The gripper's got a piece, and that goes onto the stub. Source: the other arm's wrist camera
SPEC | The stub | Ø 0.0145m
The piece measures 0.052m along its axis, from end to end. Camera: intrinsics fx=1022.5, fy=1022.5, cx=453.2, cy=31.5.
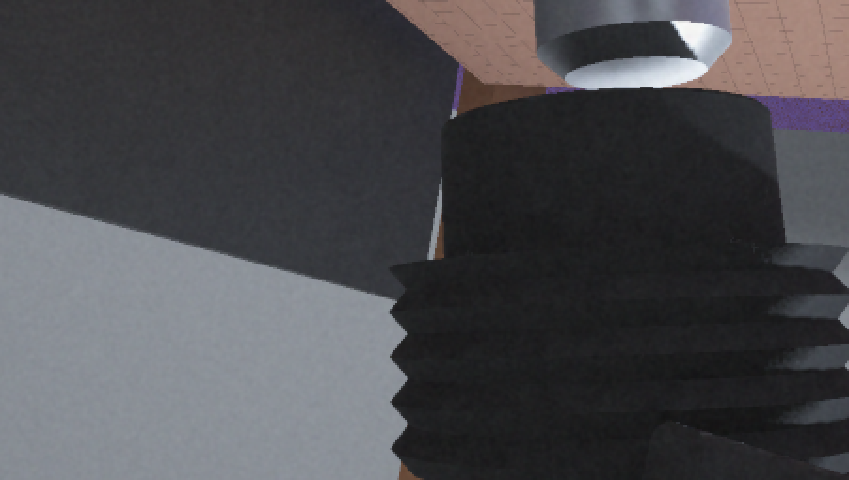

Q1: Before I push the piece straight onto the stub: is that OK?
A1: Not yet. Shift the piece 2.7 mm right and 4.3 mm farther from the camera. Then push it straight on.
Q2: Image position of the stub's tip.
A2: (635, 74)
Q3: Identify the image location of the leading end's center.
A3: (601, 122)
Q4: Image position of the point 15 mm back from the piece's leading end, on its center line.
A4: (618, 348)
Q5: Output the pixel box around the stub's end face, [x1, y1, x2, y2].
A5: [564, 56, 707, 90]
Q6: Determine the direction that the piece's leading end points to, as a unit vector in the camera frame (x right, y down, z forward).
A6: [-0.03, -0.96, 0.28]
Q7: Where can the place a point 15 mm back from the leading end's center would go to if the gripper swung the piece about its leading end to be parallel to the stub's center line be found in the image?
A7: (618, 348)
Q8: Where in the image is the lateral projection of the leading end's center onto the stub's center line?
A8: (640, 131)
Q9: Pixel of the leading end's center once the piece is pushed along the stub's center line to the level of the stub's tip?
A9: (597, 63)
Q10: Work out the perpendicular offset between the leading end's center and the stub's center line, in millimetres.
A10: 5.0
